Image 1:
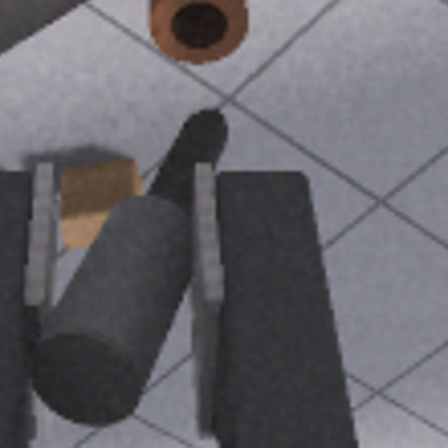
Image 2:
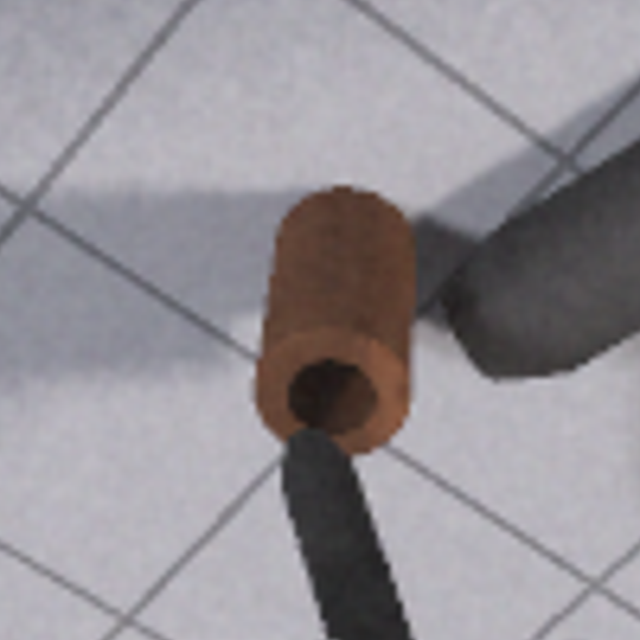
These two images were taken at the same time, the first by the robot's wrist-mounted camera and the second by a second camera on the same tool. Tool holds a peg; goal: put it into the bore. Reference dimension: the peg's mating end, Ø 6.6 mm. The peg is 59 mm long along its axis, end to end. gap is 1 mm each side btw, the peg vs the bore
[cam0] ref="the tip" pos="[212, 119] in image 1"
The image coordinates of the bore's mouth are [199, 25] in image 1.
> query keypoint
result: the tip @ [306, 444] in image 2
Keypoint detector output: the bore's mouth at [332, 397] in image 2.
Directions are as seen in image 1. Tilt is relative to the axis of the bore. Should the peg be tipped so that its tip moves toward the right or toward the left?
Its tip should move toward the left.
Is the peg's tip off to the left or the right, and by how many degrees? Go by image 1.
The right, 15.0°
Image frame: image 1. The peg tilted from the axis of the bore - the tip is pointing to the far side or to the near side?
far side
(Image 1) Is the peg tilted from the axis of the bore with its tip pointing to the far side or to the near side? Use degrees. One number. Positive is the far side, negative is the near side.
13.6
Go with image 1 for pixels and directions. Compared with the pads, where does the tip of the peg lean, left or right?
right
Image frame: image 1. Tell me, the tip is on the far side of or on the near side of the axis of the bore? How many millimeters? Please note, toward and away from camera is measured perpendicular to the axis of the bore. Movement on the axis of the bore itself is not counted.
far side, 5.7 mm
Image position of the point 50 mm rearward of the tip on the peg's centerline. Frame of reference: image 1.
[109, 326]
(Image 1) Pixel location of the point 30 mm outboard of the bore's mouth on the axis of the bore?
[211, 156]
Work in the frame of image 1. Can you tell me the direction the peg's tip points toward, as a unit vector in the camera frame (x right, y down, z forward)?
[0.28, -0.35, 0.89]
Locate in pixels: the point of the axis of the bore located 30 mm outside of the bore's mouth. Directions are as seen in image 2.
[313, 602]
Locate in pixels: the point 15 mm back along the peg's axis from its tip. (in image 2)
[349, 574]
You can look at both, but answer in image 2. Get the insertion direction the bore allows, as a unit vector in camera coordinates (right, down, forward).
[0.00, -0.55, 0.83]
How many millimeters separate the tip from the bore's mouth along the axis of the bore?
15.5 mm
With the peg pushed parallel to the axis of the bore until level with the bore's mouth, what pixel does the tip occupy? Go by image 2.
[317, 347]
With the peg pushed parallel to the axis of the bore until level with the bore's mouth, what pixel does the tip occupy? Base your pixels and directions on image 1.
[206, 55]
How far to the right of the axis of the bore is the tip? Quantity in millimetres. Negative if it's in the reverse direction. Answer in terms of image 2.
-1.8
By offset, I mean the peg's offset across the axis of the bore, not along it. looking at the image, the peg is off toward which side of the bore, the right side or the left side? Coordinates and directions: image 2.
the left side
